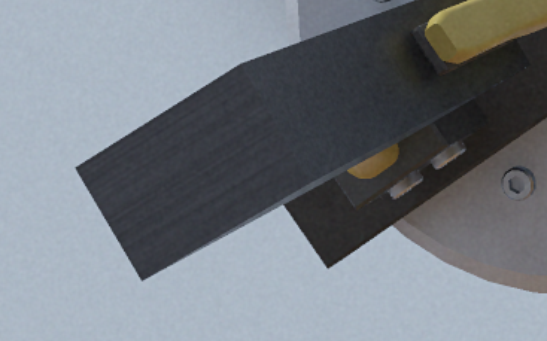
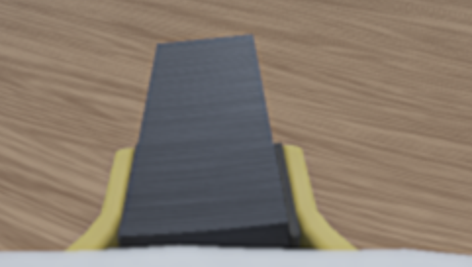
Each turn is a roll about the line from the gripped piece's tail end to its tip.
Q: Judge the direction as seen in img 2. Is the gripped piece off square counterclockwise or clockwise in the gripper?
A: Counterclockwise
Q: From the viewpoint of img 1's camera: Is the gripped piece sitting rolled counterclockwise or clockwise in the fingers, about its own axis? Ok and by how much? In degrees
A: Clockwise, 5°
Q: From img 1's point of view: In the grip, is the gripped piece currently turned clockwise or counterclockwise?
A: Clockwise
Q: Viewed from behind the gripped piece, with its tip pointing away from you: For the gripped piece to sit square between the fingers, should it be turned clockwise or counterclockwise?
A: Clockwise
